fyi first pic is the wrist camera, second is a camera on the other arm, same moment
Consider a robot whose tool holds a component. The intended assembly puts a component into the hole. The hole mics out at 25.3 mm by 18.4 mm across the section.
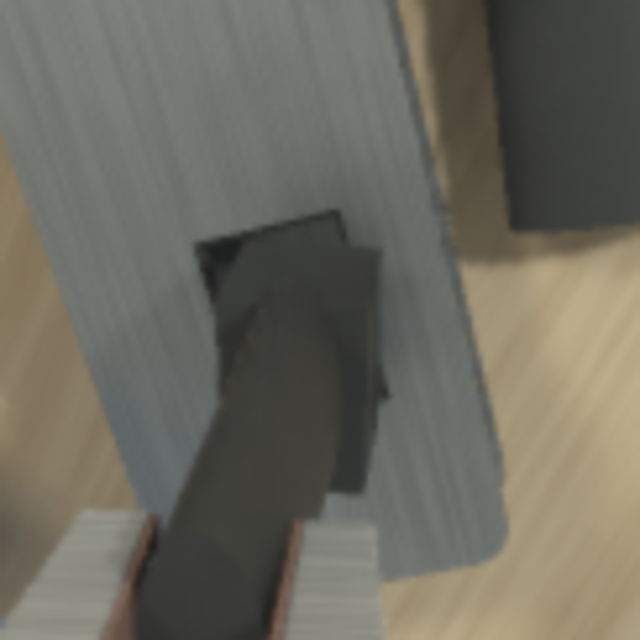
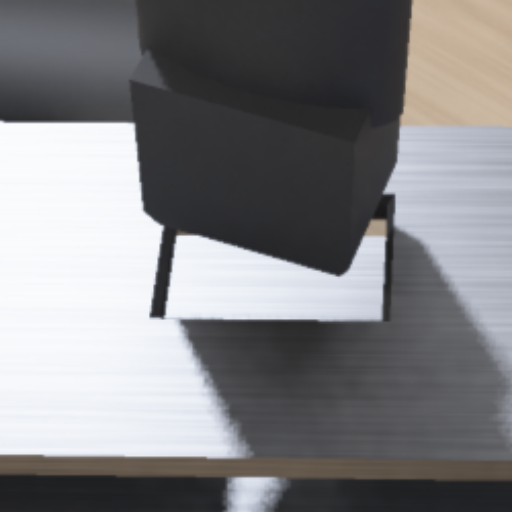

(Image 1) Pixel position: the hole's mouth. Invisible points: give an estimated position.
[293, 323]
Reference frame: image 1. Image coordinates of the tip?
[316, 325]
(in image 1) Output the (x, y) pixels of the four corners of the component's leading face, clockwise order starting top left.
[256, 243], [377, 250], [373, 403], [260, 395]
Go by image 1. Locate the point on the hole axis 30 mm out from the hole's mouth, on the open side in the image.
[262, 406]
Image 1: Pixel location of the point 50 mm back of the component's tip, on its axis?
[251, 528]
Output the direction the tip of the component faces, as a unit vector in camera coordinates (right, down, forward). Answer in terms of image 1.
[0.08, -0.52, 0.85]
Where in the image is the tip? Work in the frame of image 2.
[272, 202]
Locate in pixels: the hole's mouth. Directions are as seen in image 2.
[275, 254]
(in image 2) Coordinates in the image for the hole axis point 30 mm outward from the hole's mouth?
[252, 45]
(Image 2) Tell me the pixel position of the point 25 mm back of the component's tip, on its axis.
[270, 33]
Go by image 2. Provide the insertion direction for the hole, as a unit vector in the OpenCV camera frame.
[0.01, 0.56, 0.83]
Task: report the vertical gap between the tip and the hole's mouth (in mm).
4.5 mm
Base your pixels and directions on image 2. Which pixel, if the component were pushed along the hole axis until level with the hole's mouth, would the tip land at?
[275, 230]
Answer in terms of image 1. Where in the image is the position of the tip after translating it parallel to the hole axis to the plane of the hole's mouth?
[320, 314]
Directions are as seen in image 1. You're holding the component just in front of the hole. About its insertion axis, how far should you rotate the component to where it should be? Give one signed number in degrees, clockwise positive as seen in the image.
-16.1°
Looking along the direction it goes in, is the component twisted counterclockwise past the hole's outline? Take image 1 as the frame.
No.
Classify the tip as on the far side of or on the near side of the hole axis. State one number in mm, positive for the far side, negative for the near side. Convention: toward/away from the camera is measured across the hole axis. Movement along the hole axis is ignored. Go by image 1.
-2.4
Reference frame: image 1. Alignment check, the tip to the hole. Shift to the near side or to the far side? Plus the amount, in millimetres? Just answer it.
far side, 2.4 mm
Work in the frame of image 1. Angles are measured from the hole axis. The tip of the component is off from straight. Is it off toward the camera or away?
toward
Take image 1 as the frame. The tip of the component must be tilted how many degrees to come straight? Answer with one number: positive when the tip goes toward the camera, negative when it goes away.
-5.4°
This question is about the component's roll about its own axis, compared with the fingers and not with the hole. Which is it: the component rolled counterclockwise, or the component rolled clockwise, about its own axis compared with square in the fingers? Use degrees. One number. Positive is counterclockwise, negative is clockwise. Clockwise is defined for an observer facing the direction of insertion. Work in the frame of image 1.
0.1
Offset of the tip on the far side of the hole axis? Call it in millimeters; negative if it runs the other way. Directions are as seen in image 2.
3.9
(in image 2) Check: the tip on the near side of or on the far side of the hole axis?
far side
